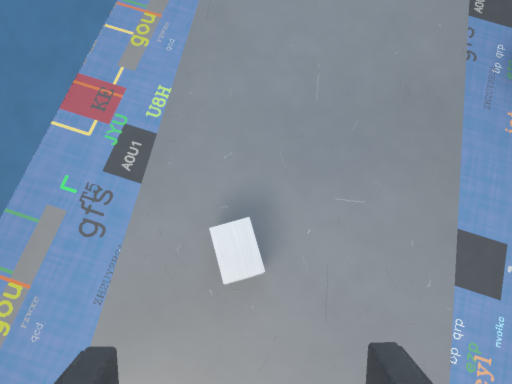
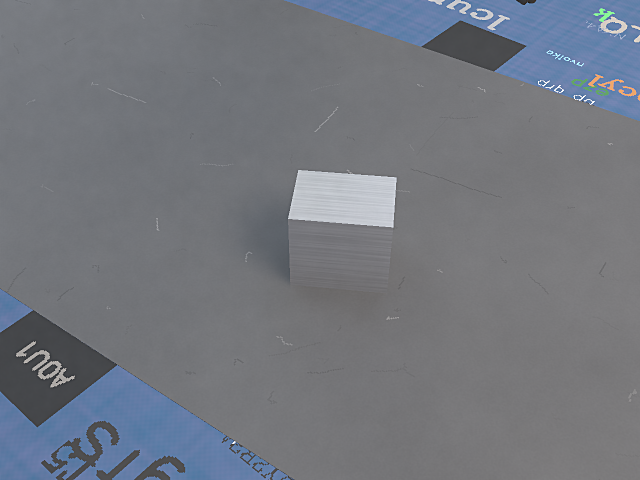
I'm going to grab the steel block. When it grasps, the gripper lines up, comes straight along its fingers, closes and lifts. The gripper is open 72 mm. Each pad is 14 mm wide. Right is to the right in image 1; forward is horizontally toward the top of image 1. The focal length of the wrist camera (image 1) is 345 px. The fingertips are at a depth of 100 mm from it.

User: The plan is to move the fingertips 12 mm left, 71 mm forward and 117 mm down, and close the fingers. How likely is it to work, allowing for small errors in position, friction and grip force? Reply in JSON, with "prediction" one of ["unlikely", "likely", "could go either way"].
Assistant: {"prediction": "could go either way"}

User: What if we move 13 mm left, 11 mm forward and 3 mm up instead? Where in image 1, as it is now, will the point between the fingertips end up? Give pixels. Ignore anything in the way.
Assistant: (198, 331)

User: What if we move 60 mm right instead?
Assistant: (445, 368)

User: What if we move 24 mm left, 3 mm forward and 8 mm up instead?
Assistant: (156, 363)

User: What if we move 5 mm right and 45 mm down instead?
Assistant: (255, 343)

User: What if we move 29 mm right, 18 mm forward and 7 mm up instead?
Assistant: (345, 304)

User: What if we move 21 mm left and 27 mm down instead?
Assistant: (185, 353)
